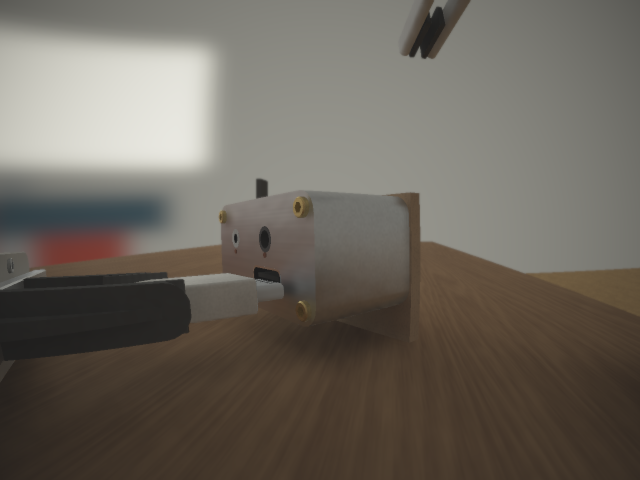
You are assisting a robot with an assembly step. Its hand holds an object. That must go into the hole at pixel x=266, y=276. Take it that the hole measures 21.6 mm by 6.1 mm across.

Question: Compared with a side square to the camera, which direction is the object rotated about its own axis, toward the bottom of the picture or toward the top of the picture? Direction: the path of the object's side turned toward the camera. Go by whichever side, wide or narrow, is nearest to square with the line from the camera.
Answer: Down
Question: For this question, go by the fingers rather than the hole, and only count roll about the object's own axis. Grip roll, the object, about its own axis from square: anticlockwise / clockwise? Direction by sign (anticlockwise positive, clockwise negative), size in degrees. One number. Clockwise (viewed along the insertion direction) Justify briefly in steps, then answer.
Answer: Across its tip, its midline runs from (269,280) to (270,295)
Square in the fingers, that would run from (269,280) to (270,295)
So it's rolled about 0°
Answer: 0
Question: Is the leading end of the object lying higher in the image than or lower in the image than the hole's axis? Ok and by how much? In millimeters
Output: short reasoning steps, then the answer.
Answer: Tip at (269,288), hole at (266,276)
Gap along the axis ≈ 2.1 mm
Pushed straight in, it lands at (275,287)
Its miss has a component of 11.6 px toward the bottom of the picture
Scale that way ≈ 2.73 px/mm
Offset = 11.6 / 2.73 = 4.2 mm
Answer: Lower, 4.2 mm
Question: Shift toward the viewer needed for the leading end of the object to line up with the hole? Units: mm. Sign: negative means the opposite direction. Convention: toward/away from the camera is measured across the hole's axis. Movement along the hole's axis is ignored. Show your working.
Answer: Tip at (269,288), hole at (266,276)
Gap along the axis ≈ 2.1 mm
Pushed straight in, it lands at (275,287)
Its miss has a component of 7.6 px toward the viewer
Scale that way ≈ 1.25 px/mm
Offset = 7.6 / 1.25 = 6.1 mm
Answer: -6.1
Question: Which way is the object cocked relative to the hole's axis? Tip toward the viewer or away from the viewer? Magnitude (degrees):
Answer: 0°
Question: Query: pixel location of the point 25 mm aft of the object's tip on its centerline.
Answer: (202,296)
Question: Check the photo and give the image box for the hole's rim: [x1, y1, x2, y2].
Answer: [253, 267, 280, 287]
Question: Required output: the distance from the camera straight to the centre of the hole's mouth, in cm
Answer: 12.6 cm
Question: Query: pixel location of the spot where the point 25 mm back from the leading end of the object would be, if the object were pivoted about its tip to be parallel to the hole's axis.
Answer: (202,296)
